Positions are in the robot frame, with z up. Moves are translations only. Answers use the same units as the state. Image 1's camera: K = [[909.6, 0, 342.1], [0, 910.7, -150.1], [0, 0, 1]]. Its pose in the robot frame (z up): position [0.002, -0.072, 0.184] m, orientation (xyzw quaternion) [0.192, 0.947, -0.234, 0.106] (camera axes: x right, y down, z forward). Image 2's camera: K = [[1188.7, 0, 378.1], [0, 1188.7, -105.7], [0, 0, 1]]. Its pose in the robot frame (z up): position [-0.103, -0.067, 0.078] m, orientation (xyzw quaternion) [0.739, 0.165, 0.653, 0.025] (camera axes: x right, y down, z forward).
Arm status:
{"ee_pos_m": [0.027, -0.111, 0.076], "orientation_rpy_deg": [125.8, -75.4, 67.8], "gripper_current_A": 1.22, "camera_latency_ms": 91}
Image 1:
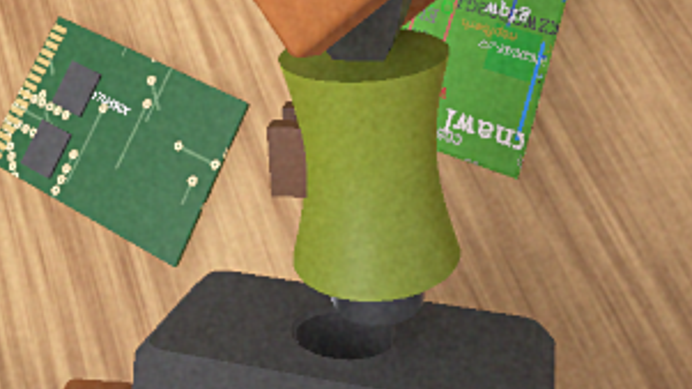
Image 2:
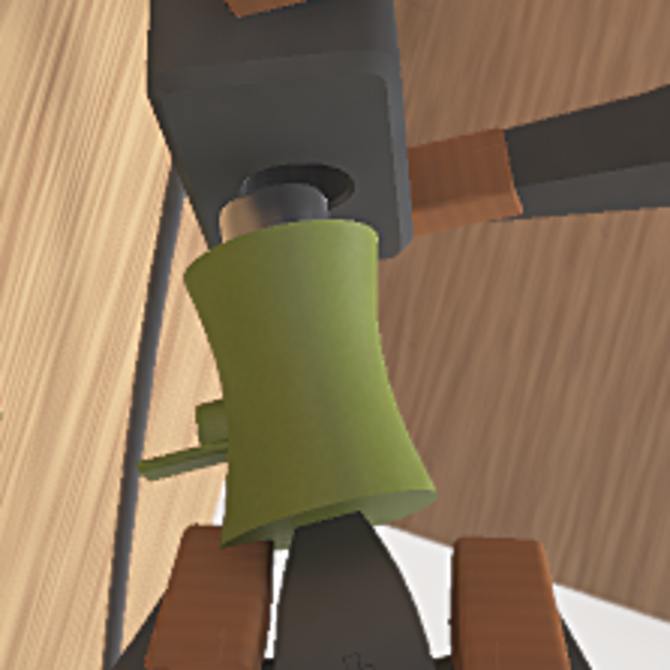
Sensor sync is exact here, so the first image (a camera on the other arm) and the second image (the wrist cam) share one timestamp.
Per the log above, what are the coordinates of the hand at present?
[0.027, -0.111, 0.076]
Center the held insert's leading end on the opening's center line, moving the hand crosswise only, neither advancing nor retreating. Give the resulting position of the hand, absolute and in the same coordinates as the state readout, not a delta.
[0.031, -0.112, 0.079]
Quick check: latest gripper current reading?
1.22 A
